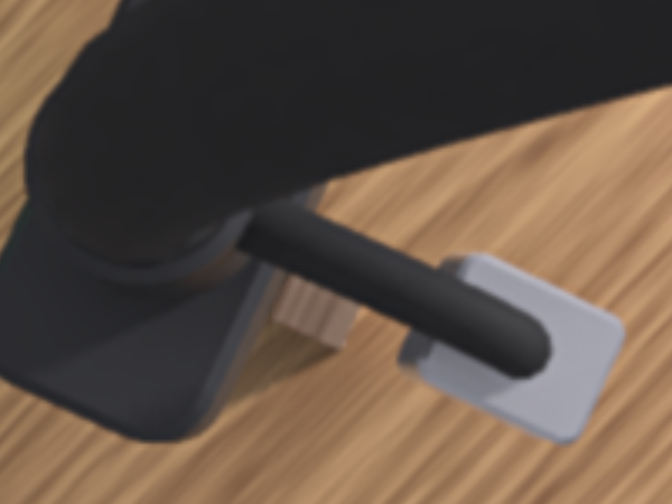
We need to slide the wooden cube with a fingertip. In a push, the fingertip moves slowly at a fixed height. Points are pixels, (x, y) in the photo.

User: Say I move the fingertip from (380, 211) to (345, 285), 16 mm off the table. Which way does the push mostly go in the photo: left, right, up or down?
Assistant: down

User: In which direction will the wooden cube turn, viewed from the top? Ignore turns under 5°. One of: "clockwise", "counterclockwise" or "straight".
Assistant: clockwise
